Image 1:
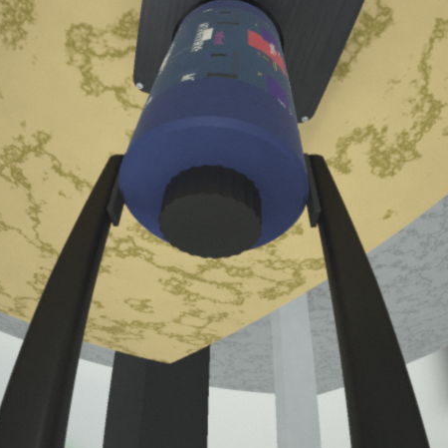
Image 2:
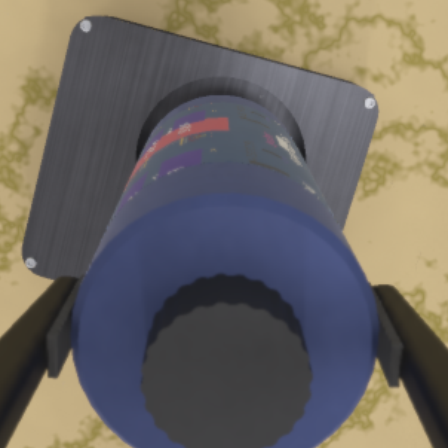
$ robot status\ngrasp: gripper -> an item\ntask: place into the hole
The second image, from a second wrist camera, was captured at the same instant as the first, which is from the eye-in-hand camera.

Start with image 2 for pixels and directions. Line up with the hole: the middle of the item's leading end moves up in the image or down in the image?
up

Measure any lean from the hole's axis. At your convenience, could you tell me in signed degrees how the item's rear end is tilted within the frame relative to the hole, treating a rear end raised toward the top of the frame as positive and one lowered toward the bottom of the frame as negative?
-2°

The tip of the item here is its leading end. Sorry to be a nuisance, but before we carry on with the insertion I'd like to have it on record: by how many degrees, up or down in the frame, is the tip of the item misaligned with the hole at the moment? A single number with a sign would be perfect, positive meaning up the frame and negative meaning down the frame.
+2°

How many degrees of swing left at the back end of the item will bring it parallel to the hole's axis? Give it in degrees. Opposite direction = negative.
1
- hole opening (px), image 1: (227, 48)
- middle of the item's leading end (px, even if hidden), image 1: (227, 48)
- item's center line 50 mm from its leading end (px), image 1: (223, 88)
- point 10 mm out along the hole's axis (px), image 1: (227, 55)
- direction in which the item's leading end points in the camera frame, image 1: [0.03, -0.64, 0.76]
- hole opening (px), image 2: (220, 162)
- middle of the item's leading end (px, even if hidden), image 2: (220, 172)
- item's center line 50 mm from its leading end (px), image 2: (221, 216)
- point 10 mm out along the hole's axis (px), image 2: (220, 167)
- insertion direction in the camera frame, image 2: [0.01, -0.15, 0.99]
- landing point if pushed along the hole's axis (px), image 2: (220, 168)
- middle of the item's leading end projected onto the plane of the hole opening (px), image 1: (227, 44)
